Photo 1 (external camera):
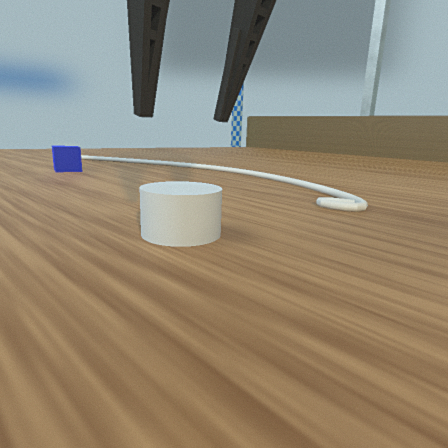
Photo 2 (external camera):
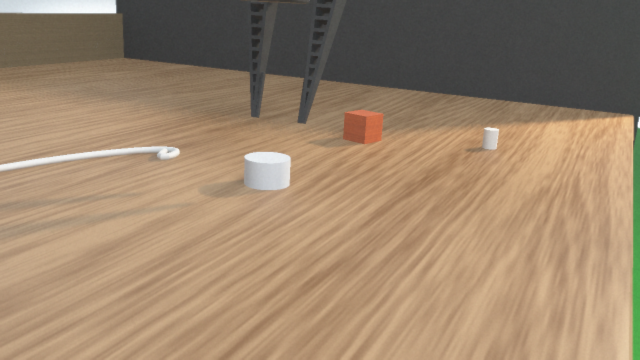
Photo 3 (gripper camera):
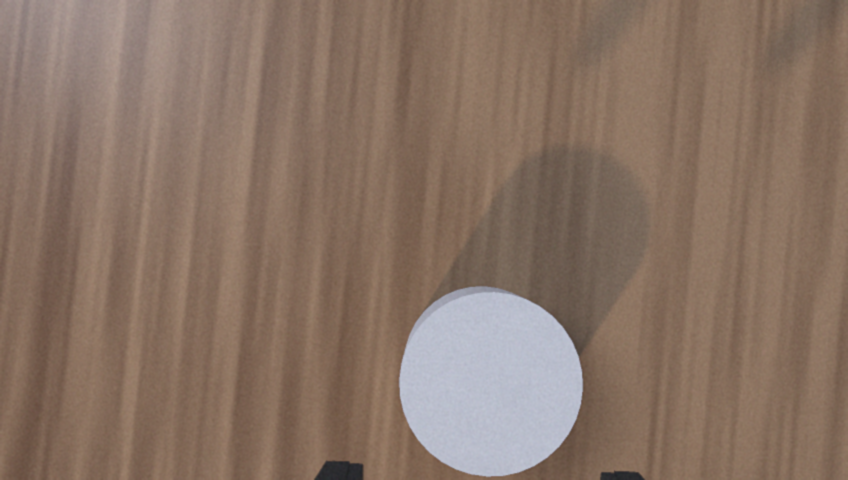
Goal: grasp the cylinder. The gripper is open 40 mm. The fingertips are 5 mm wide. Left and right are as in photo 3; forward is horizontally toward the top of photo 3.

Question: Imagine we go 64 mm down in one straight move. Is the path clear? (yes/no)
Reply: no
